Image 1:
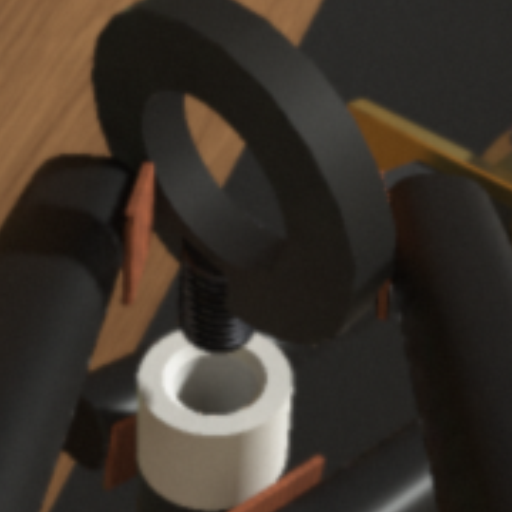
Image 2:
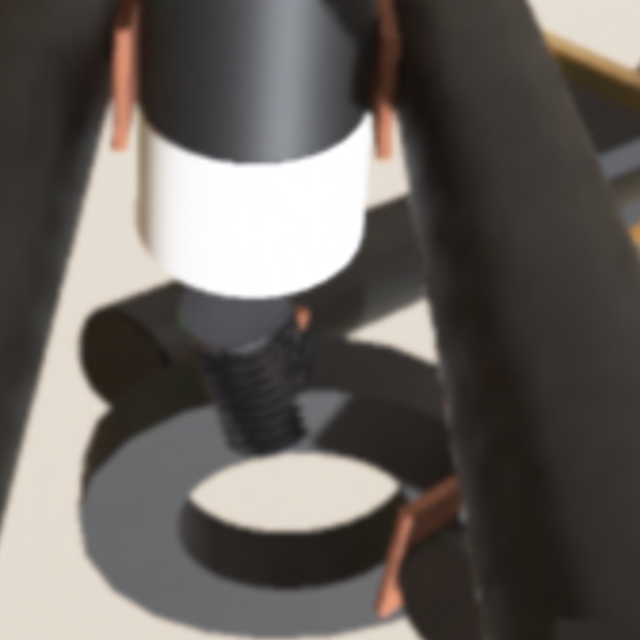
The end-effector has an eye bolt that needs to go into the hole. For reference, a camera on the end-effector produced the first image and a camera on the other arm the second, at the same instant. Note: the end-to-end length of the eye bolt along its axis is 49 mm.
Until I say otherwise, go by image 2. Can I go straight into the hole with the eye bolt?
Not yet. Swing the eye bolt's back end 13 degrees left and 11 degrees toward the camera, pivoting on its tip. Shift the eye bolt 1.0 mm right and 1.2 mm away from the camera. Then slide it straight in.
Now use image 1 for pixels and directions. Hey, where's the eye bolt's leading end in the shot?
(218, 319)
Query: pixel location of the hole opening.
(215, 376)
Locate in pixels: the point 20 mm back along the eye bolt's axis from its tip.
(227, 219)
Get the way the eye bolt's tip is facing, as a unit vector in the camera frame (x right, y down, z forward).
[-0.10, 0.73, 0.68]
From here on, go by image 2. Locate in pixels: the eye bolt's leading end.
(233, 299)
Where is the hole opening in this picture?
(248, 217)
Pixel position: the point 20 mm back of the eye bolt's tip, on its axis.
(277, 439)
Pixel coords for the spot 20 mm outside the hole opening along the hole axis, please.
(241, 403)
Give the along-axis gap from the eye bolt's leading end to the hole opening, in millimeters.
7.6
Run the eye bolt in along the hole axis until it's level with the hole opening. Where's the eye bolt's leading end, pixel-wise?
(236, 226)
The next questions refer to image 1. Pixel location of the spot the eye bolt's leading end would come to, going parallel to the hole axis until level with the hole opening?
(216, 367)
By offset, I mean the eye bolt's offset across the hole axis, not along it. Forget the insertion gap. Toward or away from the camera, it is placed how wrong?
Too far away from the camera
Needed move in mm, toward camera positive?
1.5 mm
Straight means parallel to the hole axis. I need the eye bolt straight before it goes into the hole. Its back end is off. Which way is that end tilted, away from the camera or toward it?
Toward the camera.
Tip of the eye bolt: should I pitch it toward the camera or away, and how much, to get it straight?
Toward, 17°
